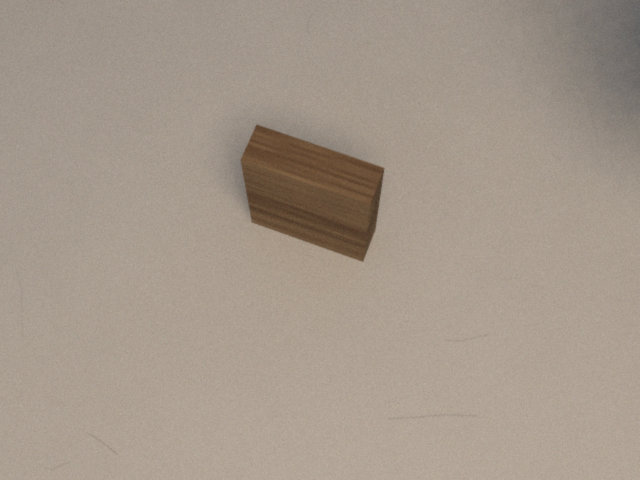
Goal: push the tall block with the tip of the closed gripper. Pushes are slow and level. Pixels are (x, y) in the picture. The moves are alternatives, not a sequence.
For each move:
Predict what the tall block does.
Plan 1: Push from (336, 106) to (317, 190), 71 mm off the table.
It starts to tip over.
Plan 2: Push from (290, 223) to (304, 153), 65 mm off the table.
It starts to tip over.
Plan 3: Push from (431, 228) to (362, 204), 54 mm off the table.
It slides along with almost no turn.
